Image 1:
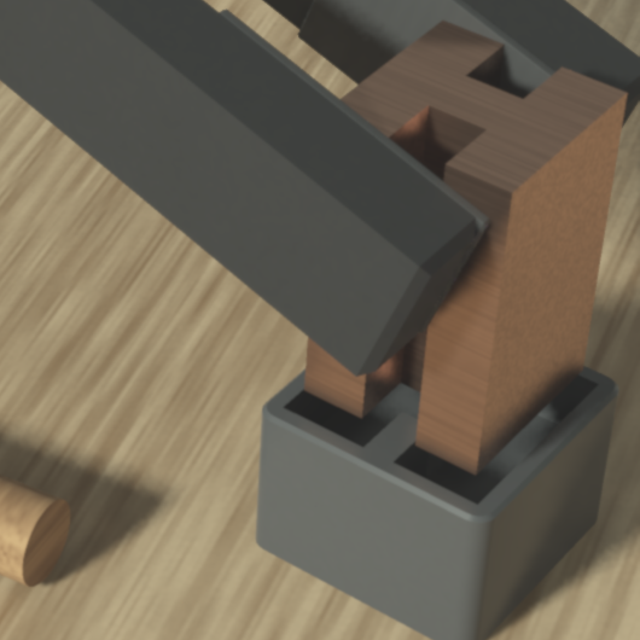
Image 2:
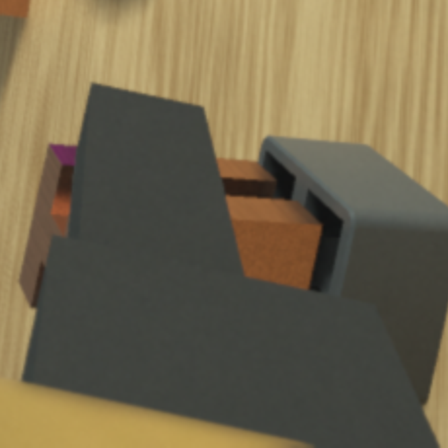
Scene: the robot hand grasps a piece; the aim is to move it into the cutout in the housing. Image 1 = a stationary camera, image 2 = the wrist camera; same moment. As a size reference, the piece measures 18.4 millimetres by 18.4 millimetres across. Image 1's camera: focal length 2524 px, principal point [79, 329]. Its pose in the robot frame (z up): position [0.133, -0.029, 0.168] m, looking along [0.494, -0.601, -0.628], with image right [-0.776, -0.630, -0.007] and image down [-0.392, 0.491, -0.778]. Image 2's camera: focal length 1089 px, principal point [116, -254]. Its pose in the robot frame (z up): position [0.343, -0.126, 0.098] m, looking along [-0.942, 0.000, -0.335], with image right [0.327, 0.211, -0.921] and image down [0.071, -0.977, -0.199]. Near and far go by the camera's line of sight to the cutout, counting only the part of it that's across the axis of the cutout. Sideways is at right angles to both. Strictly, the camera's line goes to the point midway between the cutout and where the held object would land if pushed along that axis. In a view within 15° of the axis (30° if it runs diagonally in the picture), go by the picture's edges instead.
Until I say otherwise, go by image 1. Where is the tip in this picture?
[444, 380]

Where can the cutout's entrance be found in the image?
[441, 395]

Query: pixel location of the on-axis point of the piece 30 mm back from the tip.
[475, 108]

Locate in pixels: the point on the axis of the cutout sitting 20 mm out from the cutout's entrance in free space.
[460, 221]

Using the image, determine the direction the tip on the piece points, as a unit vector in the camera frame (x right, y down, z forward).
[0.00, 0.78, 0.63]

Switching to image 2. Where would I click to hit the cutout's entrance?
[285, 260]

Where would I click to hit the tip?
[272, 259]

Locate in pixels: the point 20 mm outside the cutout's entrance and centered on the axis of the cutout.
[146, 253]

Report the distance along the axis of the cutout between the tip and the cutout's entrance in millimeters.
1.9 mm

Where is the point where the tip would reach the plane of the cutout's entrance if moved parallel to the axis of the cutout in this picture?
[285, 260]

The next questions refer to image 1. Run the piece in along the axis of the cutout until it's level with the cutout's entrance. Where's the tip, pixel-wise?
[442, 396]
